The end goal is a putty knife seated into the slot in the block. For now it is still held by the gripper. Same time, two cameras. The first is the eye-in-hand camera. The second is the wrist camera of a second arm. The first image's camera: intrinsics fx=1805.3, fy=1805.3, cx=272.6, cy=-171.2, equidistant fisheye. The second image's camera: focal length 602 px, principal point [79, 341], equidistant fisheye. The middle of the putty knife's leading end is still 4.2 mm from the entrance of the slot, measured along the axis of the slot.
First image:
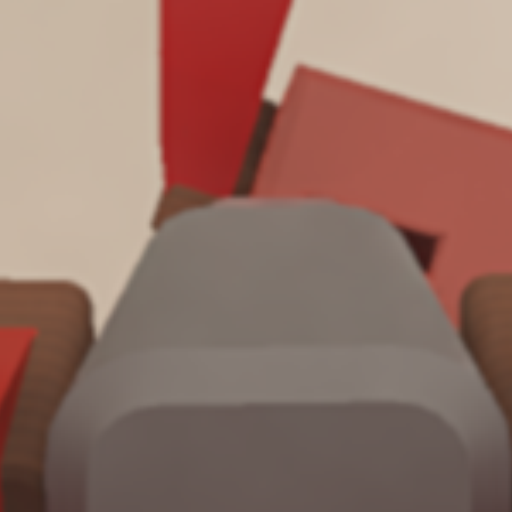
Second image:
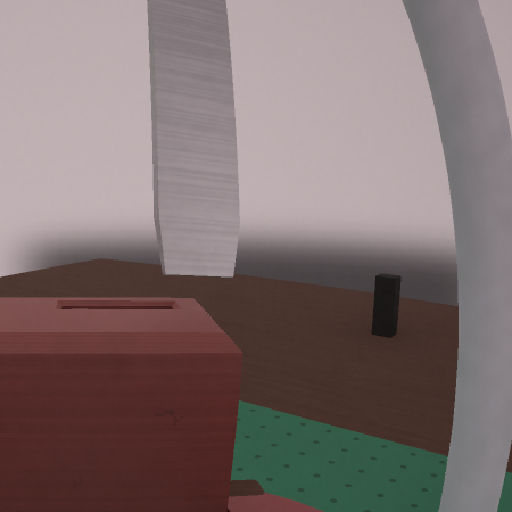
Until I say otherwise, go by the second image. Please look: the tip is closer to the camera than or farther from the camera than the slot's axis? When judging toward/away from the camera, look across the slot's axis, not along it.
Farther
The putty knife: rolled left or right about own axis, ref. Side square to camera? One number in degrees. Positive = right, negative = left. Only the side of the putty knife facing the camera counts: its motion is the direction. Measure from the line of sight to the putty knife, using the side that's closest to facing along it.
30
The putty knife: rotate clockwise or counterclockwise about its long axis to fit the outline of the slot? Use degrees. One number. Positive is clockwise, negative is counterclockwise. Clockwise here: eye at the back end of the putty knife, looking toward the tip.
18
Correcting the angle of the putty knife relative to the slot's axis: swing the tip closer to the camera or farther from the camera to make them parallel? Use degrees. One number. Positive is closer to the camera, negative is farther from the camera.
-14
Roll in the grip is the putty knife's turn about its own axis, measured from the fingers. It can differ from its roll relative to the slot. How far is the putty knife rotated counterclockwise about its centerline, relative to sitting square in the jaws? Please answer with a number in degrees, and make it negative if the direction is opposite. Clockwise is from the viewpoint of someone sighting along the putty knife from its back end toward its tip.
0
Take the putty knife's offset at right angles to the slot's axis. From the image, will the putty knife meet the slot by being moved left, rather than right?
Yes
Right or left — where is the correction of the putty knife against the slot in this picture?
Left
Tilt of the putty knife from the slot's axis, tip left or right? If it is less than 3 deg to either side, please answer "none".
none
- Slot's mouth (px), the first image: [368, 235]
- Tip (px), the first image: [275, 202]
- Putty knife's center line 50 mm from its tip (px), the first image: [275, 265]
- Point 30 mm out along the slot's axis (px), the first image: [406, 202]
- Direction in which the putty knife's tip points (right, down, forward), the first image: [0.00, 0.10, 1.00]
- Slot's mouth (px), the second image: [118, 304]
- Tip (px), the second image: [199, 276]
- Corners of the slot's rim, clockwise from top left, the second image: [61, 301], [171, 301], [176, 308], [61, 308]
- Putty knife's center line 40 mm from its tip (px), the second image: [189, 21]
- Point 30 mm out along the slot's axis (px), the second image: [119, 90]
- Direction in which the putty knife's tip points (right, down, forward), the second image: [0.00, 1.00, 0.03]
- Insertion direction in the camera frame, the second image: [0.00, 0.96, 0.27]
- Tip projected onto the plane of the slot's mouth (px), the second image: [197, 304]
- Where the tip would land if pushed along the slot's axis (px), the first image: [272, 206]
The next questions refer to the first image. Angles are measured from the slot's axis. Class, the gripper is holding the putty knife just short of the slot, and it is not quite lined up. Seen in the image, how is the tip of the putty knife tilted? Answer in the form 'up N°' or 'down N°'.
up 13°
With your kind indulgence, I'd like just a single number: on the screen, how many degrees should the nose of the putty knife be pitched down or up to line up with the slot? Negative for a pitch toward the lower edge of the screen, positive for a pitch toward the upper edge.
-13°
